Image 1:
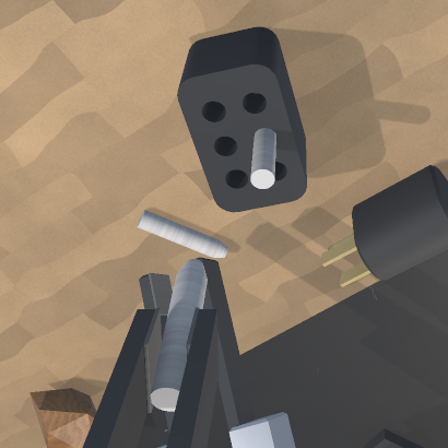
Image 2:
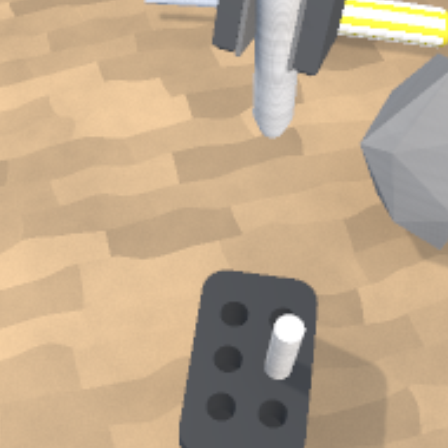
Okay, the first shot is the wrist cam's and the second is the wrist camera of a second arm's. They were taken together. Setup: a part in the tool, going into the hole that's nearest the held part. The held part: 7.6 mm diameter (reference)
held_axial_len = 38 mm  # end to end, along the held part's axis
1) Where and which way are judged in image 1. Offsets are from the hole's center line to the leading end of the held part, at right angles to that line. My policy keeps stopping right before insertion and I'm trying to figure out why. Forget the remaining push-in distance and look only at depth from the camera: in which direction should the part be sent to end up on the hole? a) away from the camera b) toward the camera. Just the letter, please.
a
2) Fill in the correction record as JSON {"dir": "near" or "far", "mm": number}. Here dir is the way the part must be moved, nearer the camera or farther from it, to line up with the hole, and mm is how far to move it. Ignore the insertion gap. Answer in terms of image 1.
{"dir": "far", "mm": 2}
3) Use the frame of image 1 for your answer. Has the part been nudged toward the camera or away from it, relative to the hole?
Toward it
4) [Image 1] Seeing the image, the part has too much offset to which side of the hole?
The right
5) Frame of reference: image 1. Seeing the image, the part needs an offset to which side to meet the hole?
The left
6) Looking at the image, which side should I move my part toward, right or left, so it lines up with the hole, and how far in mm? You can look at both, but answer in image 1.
Left, 2 mm
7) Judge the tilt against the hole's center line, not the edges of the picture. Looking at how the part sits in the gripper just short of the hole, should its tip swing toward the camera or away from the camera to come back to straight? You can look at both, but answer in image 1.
Its tip should swing 3.7° away from the camera.
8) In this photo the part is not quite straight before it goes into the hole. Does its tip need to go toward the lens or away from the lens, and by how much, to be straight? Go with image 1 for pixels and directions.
Away from the lens, 3.7°
